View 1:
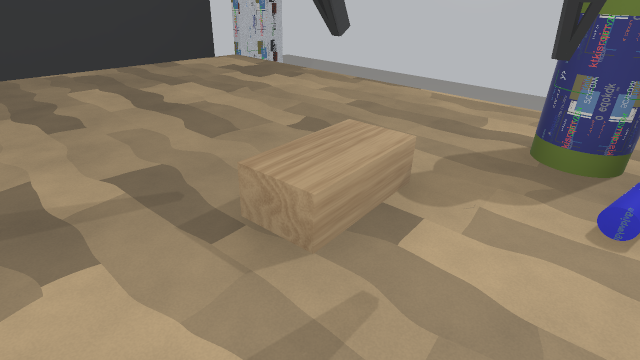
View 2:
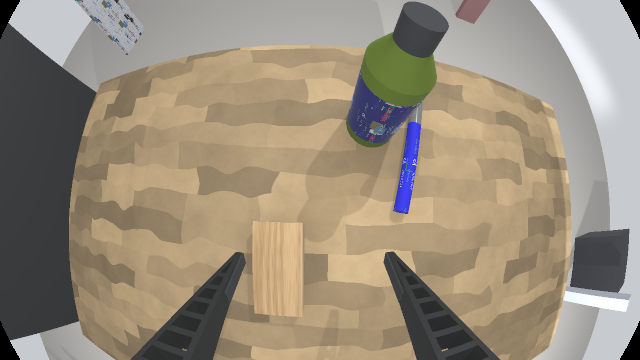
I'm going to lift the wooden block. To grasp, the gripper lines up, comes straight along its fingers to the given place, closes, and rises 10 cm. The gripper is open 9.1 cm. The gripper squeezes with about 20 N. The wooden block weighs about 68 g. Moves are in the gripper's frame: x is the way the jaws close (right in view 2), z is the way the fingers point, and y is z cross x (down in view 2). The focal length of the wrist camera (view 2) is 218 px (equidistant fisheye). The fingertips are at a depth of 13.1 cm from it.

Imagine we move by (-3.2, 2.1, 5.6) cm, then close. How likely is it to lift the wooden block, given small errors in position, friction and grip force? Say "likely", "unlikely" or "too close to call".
likely

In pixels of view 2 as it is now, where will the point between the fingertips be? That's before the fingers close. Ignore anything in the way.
(280, 236)

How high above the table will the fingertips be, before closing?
2.2 cm

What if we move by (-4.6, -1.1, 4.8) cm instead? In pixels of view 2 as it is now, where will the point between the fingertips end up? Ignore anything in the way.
(258, 210)

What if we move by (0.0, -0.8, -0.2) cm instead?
(314, 252)

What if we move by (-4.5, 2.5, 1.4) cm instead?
(256, 271)

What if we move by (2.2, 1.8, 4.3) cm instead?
(341, 243)

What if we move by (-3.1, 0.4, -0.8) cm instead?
(264, 271)

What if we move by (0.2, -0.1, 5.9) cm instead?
(317, 214)

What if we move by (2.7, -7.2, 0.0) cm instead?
(365, 144)

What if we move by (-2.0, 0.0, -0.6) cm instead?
(281, 265)
